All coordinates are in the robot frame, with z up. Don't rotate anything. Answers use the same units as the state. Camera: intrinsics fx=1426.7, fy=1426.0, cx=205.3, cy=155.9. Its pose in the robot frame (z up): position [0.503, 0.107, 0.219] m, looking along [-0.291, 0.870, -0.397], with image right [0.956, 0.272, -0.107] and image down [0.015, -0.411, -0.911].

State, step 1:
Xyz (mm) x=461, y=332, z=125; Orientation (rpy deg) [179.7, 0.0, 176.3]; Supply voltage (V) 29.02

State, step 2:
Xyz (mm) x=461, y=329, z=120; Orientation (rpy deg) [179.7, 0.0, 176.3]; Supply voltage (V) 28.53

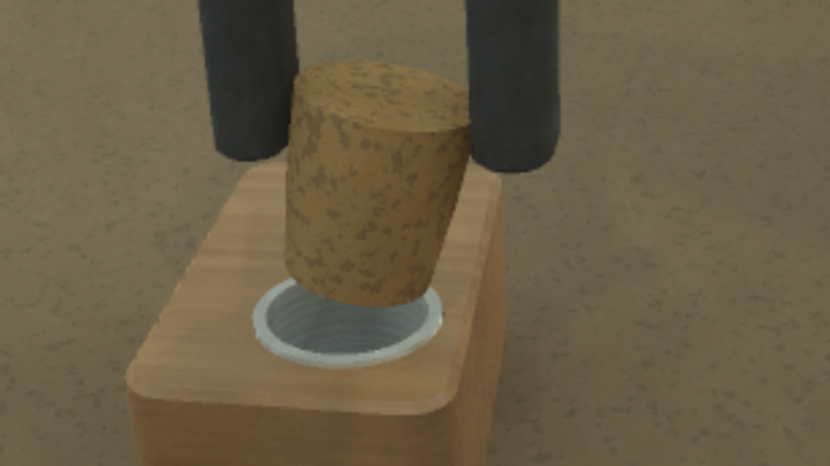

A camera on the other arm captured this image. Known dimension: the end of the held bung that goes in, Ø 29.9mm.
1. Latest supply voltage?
28.53 V
